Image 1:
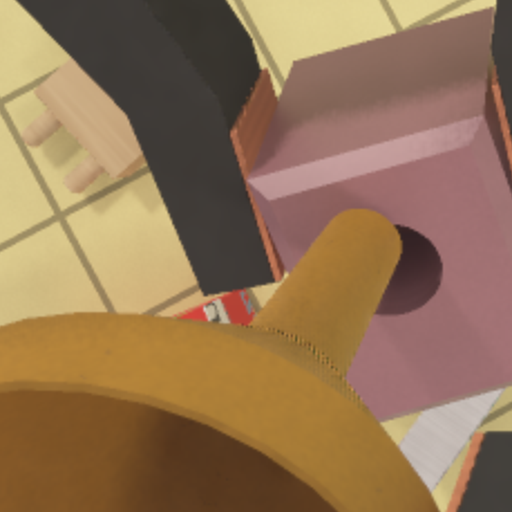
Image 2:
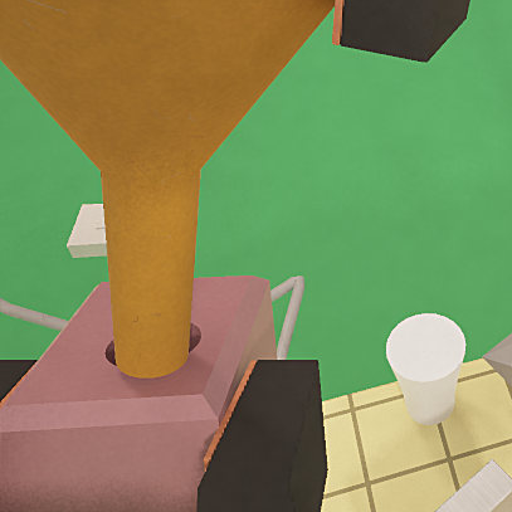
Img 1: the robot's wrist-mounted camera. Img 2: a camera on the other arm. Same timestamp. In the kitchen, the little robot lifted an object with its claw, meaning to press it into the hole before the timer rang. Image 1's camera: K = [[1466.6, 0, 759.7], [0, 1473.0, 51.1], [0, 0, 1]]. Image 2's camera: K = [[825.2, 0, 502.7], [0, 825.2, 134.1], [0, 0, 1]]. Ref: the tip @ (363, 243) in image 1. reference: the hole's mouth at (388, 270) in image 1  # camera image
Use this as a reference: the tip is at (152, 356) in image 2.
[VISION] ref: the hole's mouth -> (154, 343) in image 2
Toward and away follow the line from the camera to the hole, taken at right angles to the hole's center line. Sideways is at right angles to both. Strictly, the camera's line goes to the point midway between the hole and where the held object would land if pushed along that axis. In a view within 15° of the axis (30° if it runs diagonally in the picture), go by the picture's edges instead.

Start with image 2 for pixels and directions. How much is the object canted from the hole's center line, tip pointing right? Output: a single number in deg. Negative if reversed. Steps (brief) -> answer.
Tip at (152, 356)
50 mm back along its center line: (151, 32)
If it were straight, that would be at (101, 21)
The difference has a component of 46.3 px right
At about 8.52 px/mm, that's 46.3 / 8.52 = 5.4 mm
Its tail end leans asin(5.4 / 50) = 6° that way, so its tip points left
Answer: -6
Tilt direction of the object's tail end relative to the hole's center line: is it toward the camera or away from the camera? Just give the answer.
Toward
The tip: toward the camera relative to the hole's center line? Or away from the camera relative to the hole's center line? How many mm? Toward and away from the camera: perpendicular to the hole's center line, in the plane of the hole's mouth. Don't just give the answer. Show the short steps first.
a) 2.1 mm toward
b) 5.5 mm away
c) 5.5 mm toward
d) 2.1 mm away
Image 2: tip at (152, 356), hole at (154, 343)
Image 1: tip at (363, 243), hole at (388, 270)
Let g be the gap along the axis, d the offset away from image 2's camera, and s the offset to the right in image 2
s ≈ -0.5 mm
In image 2 it looks -1.8 mm out along the axis: 0.87 g + 0.49 d = -1.8
In image 1 it looks -3.8 mm across the axis (right is positive): 0.75 d - 0.66 s = -3.8
Solving: g = 1.0 mm, d = -5.5 mm
Answer: c
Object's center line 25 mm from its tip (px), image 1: (299, 347)
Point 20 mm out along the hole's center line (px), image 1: (372, 359)
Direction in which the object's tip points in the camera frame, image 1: [0.03, -0.35, 0.94]
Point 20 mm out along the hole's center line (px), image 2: (136, 224)
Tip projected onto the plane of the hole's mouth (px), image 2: (153, 362)
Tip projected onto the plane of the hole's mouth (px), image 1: (363, 239)
